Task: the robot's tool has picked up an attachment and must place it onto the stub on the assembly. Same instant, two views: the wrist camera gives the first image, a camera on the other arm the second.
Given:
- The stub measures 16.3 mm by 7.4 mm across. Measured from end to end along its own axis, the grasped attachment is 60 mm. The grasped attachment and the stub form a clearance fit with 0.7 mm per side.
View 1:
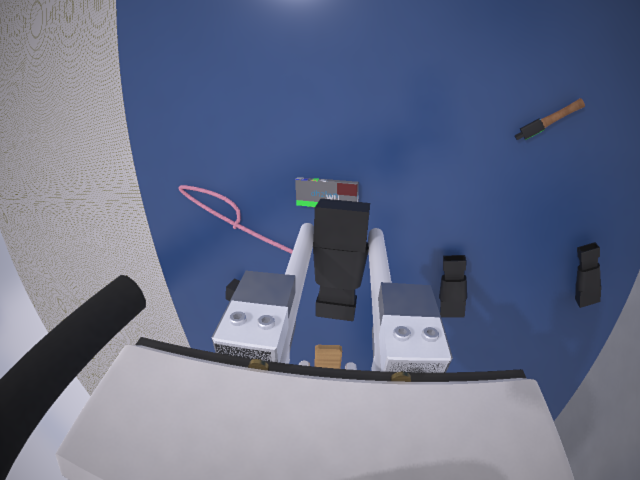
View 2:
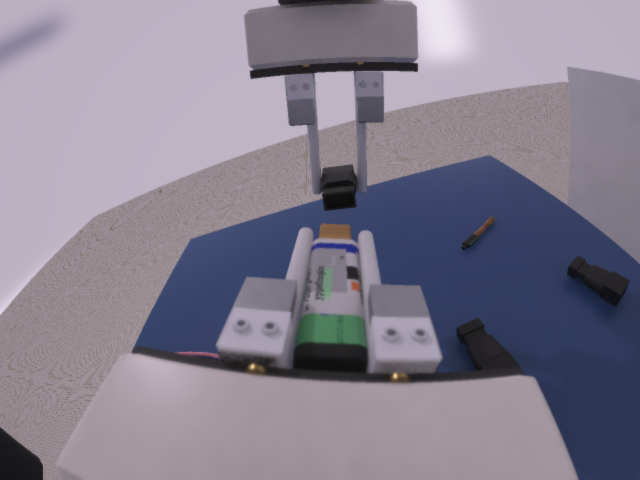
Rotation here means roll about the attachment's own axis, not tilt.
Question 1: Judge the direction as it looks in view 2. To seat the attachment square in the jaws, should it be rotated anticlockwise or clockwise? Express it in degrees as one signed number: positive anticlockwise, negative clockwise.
-5.3

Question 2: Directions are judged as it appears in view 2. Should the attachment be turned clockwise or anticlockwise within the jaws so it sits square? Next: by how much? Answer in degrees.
Clockwise, 5.3°

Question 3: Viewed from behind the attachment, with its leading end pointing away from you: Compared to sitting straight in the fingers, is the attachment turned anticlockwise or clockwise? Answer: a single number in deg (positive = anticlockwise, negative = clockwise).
-5.3
